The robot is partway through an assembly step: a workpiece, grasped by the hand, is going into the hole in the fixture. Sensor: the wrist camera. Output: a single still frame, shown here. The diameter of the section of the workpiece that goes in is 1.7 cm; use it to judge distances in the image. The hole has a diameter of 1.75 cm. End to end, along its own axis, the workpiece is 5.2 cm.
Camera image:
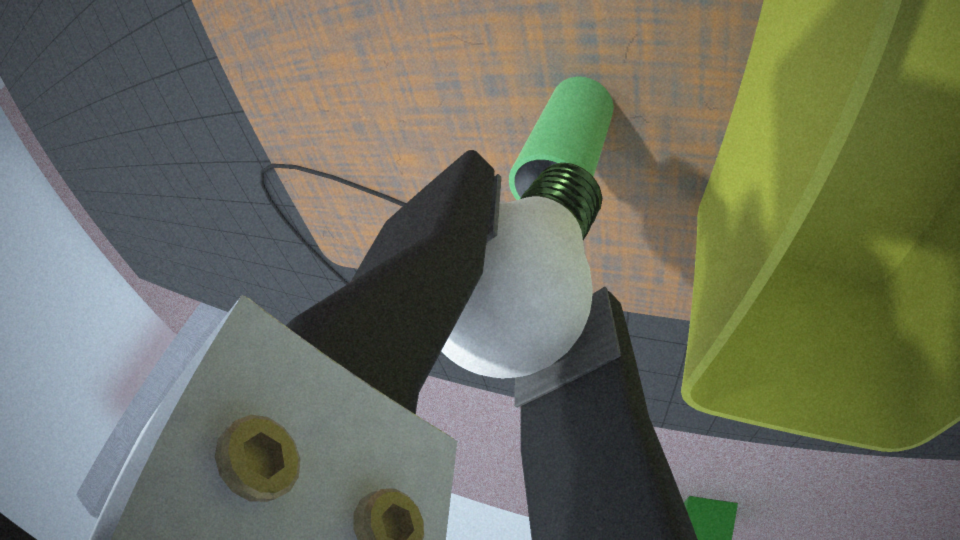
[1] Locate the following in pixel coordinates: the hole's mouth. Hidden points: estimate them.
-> (547, 188)

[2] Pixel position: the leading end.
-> (569, 192)

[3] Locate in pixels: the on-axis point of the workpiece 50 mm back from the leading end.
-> (470, 342)

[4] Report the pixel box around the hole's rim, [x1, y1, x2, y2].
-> [514, 159, 581, 214]

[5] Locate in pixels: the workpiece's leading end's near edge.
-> (580, 167)

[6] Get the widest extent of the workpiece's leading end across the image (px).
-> 64 px

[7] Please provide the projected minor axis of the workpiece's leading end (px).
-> 51 px

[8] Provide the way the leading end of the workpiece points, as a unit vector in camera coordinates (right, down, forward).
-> [0.45, -0.60, 0.66]

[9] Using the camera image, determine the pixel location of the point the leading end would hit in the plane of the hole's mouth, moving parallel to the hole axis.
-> (572, 184)

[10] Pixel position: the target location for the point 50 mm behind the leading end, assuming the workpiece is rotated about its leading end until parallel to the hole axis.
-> (500, 372)

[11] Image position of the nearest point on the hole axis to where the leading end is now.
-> (543, 196)

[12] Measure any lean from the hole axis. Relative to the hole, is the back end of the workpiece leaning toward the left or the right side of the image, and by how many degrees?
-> Toward the left side, 8 degrees

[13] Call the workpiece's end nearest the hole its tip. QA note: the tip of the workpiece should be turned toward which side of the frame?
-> Left

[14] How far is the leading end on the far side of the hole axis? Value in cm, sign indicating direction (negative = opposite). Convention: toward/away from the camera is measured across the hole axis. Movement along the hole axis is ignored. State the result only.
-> -0.43

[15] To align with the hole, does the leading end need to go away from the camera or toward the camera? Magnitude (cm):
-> Away, 0.43 cm

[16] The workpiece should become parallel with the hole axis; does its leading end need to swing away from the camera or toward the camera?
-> Toward

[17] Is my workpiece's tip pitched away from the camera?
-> Yes.
